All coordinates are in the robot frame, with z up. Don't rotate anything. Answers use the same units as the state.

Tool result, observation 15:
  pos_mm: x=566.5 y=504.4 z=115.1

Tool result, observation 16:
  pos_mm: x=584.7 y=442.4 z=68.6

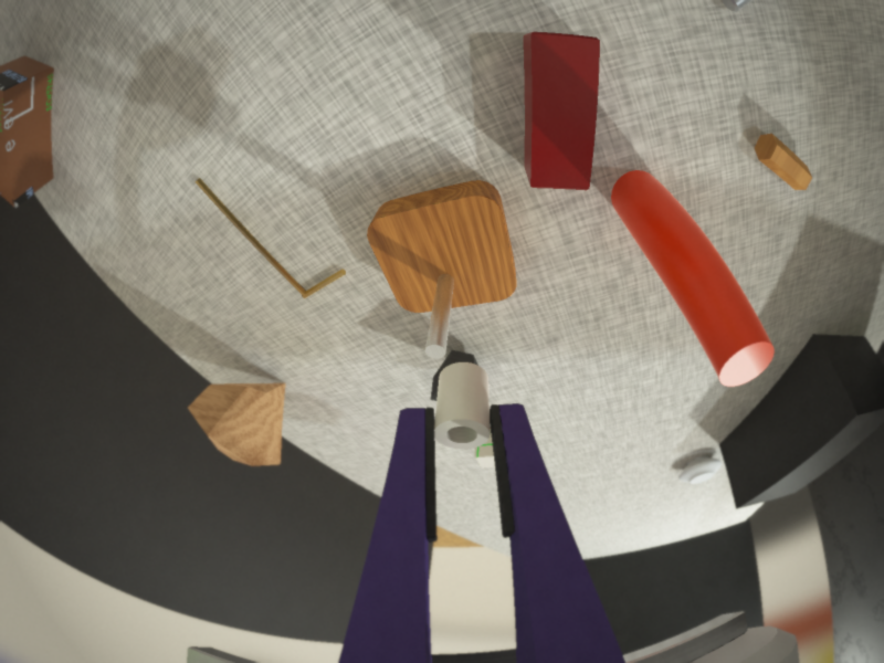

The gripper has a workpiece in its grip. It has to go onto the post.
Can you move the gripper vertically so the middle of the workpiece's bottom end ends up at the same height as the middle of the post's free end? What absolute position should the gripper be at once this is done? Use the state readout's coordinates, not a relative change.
x=584.7 y=442.4 z=60.0
